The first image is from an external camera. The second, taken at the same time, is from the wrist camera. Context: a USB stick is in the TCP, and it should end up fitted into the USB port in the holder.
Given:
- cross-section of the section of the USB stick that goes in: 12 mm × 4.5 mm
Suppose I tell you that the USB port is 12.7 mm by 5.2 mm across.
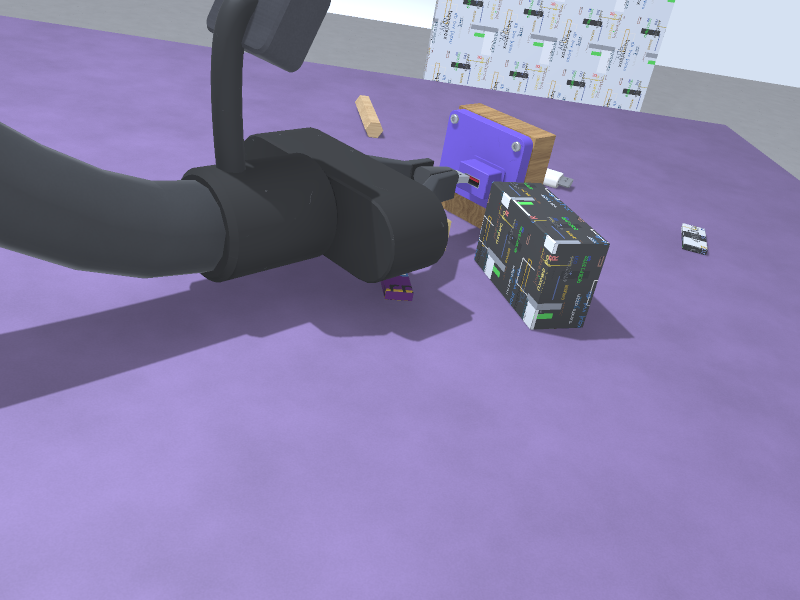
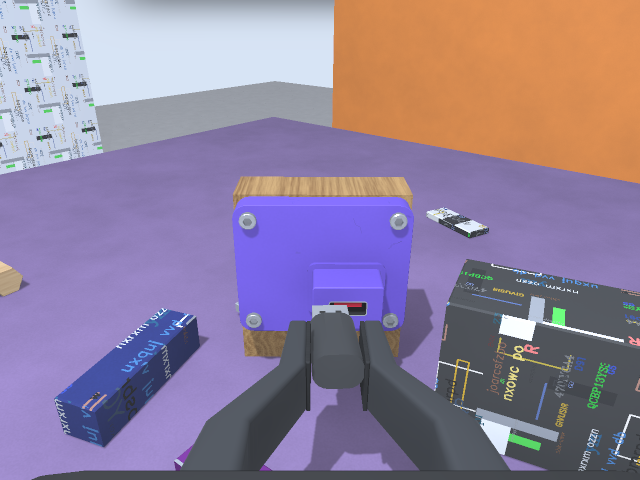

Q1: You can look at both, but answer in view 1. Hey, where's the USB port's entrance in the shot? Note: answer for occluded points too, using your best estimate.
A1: (471, 180)
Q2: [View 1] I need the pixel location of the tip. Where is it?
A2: (461, 176)
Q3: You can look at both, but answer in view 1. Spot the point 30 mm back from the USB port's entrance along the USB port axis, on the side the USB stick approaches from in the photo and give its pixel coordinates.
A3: (439, 187)
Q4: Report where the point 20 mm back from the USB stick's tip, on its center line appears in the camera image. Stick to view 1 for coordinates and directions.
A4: (442, 176)
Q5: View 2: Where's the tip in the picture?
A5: (329, 310)
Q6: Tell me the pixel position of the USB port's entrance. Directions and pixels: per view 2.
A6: (347, 308)
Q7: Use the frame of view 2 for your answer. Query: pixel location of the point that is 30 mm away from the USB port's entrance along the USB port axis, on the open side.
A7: (354, 365)
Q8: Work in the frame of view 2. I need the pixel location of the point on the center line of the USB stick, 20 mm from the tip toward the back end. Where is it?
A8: (333, 338)
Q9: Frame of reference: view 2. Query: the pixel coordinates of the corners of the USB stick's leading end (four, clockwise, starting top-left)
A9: (311, 305), (346, 304), (346, 316), (311, 317)
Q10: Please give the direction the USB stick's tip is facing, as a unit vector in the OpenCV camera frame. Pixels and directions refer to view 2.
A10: [-0.04, -0.29, 0.96]
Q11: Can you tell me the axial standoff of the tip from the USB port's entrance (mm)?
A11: 2.2 mm
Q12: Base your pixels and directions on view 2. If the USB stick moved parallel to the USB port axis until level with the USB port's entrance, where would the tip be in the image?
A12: (329, 307)
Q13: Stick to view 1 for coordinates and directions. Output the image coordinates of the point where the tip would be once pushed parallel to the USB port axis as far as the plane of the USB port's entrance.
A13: (464, 175)
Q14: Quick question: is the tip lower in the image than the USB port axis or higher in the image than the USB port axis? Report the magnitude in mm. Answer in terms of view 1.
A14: Higher, 3.8 mm
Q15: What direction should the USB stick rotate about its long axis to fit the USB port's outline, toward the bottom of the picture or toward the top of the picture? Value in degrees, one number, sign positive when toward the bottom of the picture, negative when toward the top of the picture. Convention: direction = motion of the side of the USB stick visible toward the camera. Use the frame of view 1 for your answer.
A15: 0
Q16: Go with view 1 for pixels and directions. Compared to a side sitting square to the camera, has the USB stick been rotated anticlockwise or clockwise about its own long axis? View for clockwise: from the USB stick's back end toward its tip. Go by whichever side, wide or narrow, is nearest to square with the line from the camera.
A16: Clockwise
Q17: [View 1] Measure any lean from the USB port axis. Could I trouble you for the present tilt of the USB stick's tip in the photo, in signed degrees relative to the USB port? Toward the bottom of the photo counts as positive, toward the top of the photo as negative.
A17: +7°
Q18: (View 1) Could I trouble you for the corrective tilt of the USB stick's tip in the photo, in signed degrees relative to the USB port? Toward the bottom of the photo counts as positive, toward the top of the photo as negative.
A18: -7°
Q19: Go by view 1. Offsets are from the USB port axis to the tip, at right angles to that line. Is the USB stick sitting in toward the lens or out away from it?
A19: out
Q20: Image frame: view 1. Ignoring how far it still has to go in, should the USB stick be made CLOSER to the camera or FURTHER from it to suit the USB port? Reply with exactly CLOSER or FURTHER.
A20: CLOSER
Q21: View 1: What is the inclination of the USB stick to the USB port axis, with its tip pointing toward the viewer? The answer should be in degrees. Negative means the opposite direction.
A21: -6
